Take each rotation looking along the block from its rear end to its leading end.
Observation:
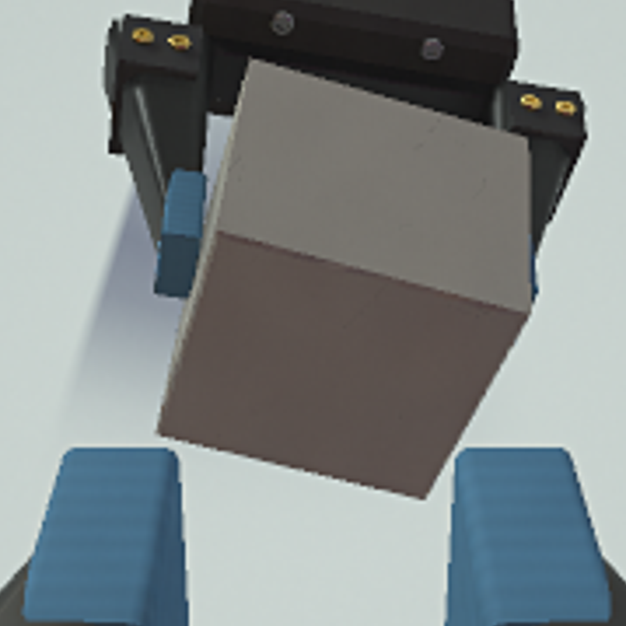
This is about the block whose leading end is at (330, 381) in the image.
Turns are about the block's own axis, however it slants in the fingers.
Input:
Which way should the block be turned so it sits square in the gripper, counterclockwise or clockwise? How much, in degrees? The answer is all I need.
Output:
Clockwise, 4°
